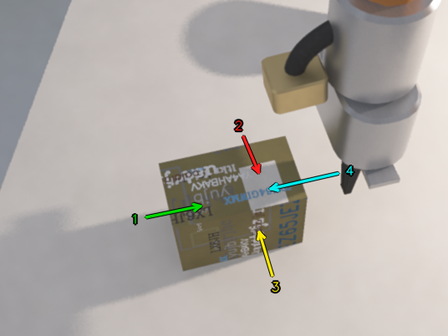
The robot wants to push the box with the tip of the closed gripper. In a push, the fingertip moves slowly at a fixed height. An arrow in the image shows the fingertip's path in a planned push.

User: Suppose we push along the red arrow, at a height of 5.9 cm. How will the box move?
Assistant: It slides, and turns clockwise by about 20° (seen from above).
